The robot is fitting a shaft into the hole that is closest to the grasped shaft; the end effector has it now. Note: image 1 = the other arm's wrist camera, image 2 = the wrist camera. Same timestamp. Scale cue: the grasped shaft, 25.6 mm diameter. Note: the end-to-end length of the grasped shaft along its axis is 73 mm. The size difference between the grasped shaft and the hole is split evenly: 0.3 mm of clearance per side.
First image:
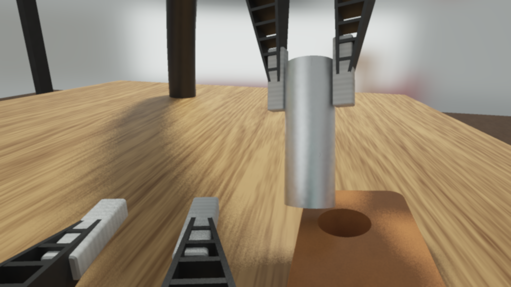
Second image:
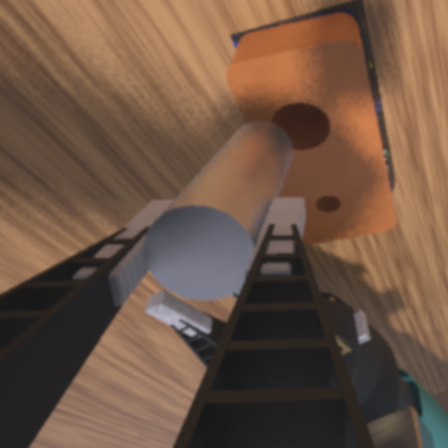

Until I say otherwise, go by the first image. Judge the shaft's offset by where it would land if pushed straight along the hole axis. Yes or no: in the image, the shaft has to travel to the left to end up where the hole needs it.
No

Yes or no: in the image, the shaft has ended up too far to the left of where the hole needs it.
Yes

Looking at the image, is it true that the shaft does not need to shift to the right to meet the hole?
No

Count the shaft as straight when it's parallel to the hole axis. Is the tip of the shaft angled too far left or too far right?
Too far left

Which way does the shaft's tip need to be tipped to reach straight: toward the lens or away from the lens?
Away from the lens, by 21°.

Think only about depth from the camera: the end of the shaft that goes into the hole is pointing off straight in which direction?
Toward the camera

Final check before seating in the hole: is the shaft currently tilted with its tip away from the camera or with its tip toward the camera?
It is tilted with its tip 21° toward the camera.
